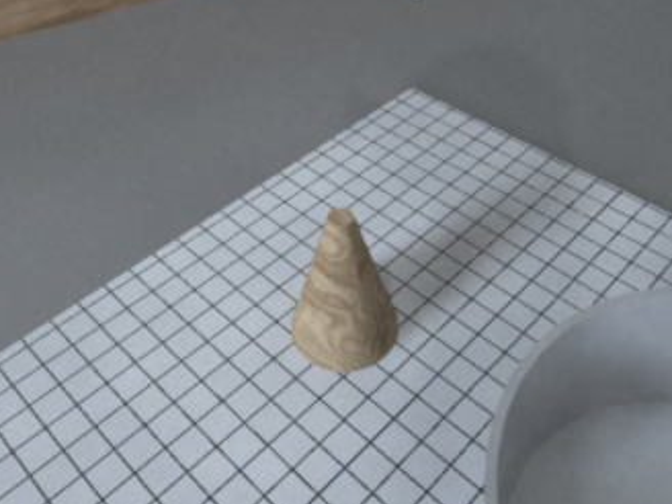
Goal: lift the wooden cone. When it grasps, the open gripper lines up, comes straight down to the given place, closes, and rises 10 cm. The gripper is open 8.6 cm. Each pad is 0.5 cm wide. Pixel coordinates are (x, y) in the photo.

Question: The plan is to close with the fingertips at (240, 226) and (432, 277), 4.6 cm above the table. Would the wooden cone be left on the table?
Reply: No.
